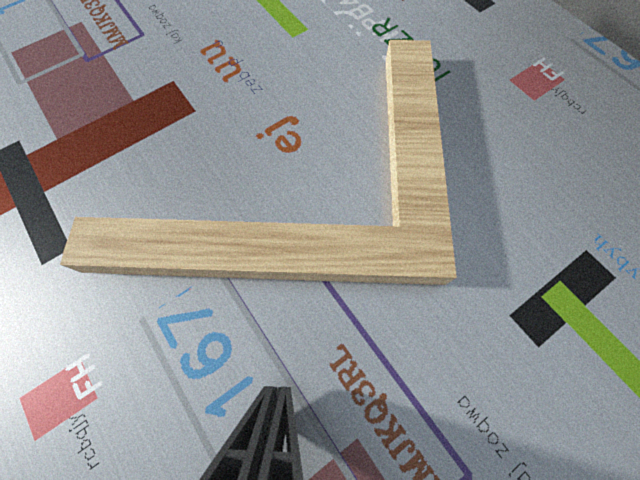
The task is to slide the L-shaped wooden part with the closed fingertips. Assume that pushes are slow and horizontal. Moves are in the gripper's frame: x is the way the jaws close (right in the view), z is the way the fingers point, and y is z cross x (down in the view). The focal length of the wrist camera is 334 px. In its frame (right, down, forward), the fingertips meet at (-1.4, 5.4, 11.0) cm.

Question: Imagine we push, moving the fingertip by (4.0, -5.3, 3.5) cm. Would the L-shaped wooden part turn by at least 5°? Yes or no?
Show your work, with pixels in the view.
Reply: The push goes from (277, 405) to (392, 231).
In the view, it goes mostly up.
The center of mass is at (327, 198).
The push's line passes right of the center of mass.
Pushing up, right of the center of mass, turns it counterclockwise.
Answer: Yes

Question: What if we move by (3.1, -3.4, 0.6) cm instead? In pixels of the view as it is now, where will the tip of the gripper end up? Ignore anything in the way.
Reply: (374, 305)

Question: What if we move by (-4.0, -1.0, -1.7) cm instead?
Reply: (125, 409)

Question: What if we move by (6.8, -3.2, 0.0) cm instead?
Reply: (500, 322)

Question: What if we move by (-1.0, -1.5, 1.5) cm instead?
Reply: (257, 339)
